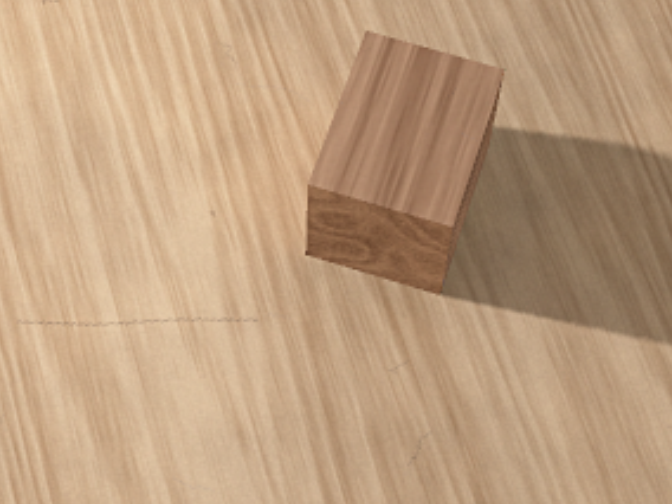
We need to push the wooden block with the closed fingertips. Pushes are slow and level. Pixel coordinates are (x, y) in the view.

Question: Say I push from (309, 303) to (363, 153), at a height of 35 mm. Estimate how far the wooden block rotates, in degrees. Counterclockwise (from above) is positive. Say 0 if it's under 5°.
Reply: -22
